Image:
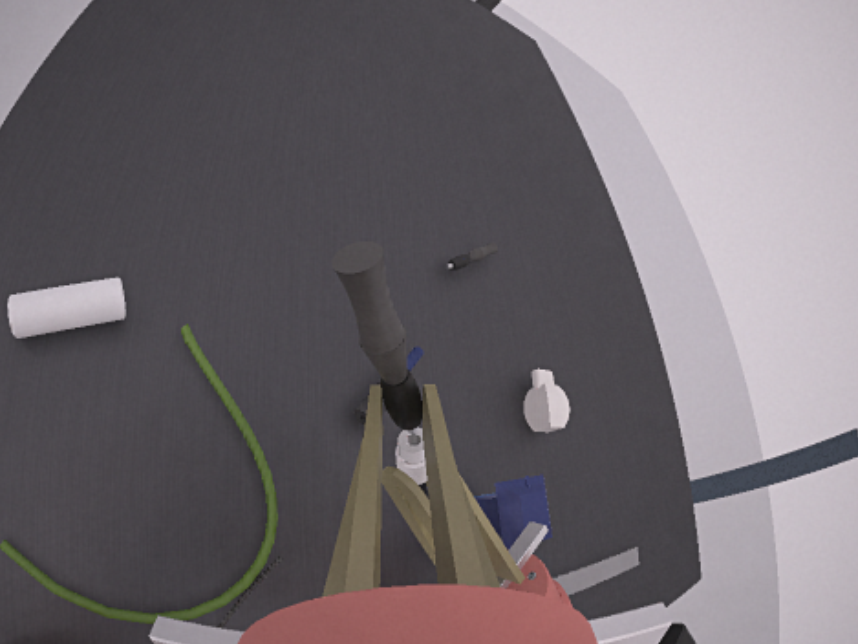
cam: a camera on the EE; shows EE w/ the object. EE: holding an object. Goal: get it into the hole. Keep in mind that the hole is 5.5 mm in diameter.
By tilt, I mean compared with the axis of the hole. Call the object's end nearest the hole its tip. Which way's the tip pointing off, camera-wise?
Away from the camera.
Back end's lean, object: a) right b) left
b
